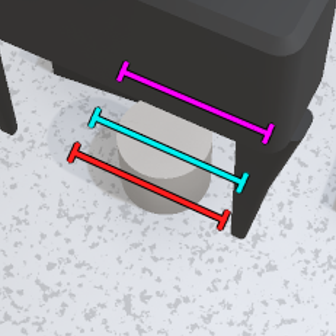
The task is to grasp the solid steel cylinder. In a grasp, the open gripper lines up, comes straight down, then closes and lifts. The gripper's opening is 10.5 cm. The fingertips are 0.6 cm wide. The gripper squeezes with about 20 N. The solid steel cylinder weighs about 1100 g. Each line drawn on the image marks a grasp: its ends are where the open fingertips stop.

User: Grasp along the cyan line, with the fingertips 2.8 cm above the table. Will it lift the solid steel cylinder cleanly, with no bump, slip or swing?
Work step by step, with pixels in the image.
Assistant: Open fingertips: (94, 117) and (242, 182)
Way in: clear.
The fingers overlap it by 2.2 cm from their tips.
Width at the pads: 5.8 cm
Once gripped, the pads press on it about 5° from head-on.
Weight: about 1100 g
Center of mass: (165, 155), 0.4 cm horizontally from the middle of where it's gripped
The pads can hold that.
Answer: Yes.
